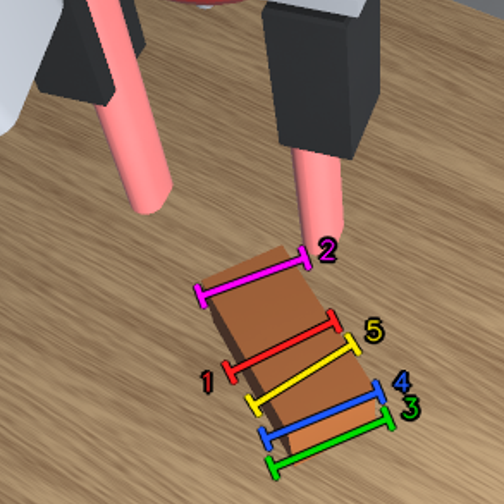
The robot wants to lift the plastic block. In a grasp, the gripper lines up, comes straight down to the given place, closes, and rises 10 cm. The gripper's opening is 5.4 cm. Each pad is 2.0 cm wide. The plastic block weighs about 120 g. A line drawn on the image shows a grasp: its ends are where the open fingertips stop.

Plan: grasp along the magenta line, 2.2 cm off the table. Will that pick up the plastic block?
Yes
